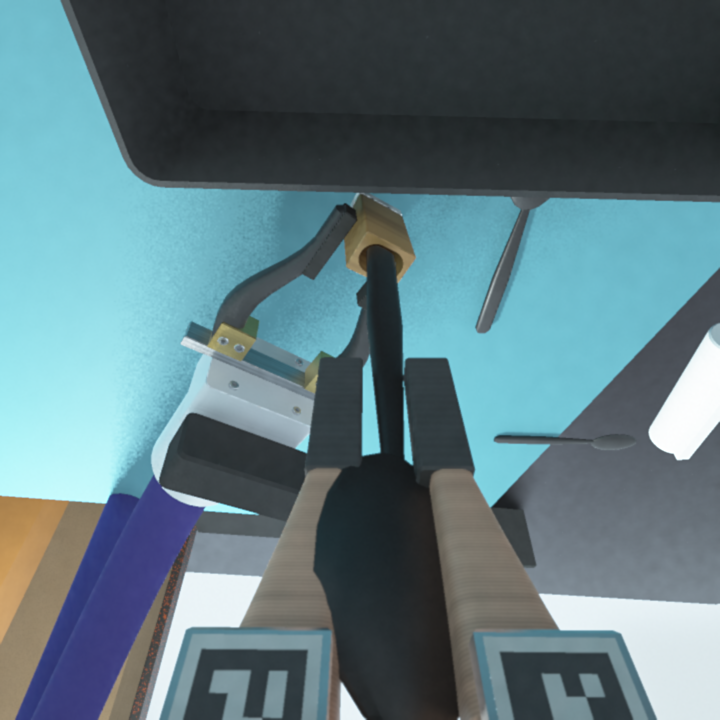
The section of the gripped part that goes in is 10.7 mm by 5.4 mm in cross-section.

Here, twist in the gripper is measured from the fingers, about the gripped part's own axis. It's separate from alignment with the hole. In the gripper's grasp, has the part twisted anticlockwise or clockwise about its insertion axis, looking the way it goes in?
Clockwise
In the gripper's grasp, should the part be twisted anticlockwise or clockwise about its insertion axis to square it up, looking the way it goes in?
Anticlockwise
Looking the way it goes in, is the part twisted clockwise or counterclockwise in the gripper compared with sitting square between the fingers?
It's twisted clockwise in the gripper.
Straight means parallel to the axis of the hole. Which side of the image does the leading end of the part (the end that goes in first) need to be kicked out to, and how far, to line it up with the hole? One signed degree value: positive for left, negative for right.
3°
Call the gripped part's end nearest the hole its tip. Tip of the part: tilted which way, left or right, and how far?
3° to the right
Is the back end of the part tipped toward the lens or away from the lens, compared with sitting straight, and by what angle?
Toward the lens, 5°
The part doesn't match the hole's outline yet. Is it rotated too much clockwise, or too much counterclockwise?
It's rotated too much counterclockwise.
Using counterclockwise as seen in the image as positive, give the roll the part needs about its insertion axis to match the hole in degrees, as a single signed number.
-4
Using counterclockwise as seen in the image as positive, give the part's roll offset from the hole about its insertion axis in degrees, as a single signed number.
4
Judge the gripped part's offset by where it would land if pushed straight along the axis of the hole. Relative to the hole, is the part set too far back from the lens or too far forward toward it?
Too far forward toward the lens, 5.1 mm.
